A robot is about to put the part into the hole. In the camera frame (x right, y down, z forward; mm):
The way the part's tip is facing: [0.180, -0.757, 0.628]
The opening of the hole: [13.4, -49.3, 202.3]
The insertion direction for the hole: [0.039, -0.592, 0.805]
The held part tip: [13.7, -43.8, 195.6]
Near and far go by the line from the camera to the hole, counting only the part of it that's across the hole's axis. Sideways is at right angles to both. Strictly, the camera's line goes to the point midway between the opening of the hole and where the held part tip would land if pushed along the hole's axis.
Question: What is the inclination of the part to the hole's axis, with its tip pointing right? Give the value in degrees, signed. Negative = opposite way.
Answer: 9.3

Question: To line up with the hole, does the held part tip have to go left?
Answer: yes

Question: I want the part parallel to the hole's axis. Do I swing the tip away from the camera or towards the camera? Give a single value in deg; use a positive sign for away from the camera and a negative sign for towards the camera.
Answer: 13.2
